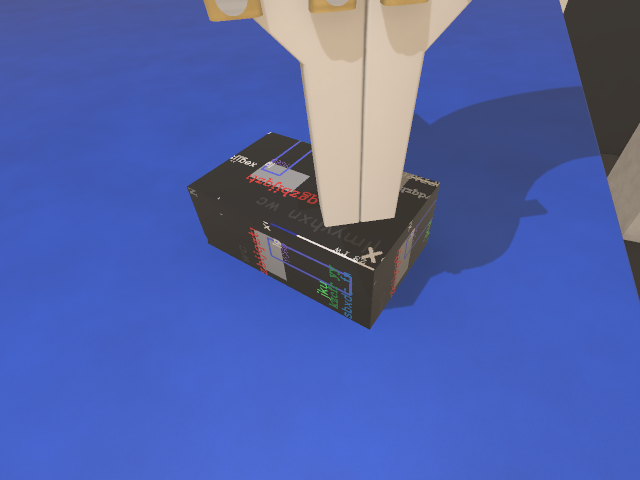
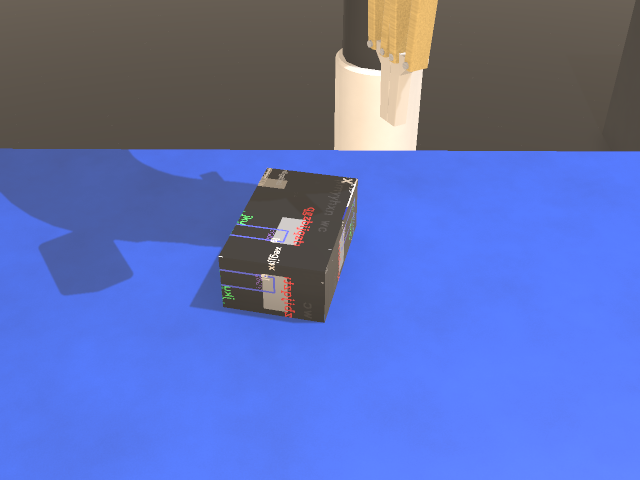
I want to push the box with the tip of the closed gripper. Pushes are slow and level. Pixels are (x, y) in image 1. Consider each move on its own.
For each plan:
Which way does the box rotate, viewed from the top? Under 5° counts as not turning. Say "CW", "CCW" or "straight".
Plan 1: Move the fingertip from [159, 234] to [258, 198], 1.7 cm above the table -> CW
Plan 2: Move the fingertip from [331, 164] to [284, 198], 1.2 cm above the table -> CCW
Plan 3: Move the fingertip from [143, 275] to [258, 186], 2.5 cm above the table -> CW
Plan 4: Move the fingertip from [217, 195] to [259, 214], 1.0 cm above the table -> straight
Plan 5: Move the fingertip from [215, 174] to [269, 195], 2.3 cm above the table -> straight
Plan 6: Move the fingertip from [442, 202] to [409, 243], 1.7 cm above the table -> CW
